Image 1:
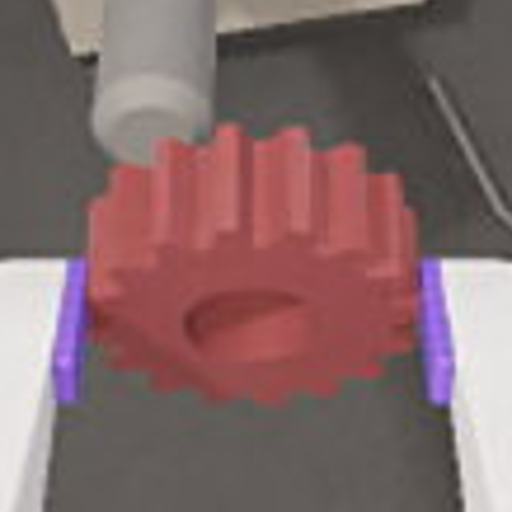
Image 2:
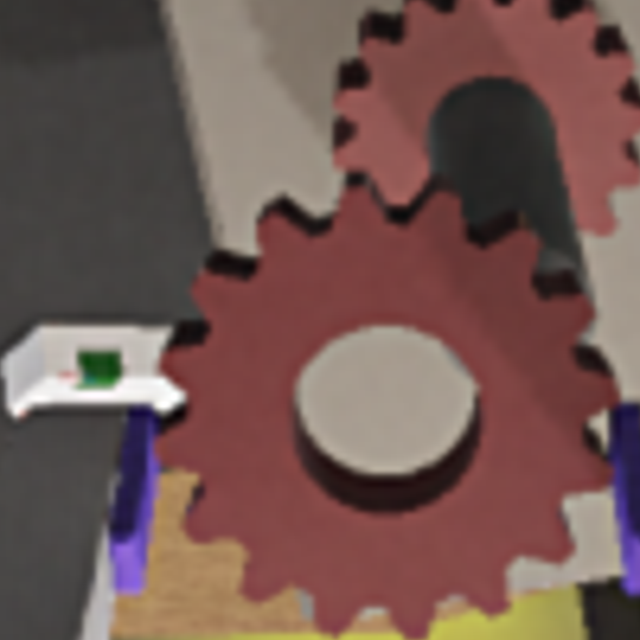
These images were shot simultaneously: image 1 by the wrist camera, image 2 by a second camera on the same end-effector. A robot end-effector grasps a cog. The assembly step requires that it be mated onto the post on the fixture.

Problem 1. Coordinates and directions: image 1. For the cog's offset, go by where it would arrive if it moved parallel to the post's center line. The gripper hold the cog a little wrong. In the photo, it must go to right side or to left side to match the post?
Left side
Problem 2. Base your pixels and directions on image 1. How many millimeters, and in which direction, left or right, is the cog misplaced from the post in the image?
9.6 mm, right
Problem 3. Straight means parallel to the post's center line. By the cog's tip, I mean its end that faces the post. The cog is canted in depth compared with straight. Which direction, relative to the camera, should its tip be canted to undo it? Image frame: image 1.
Away from the camera
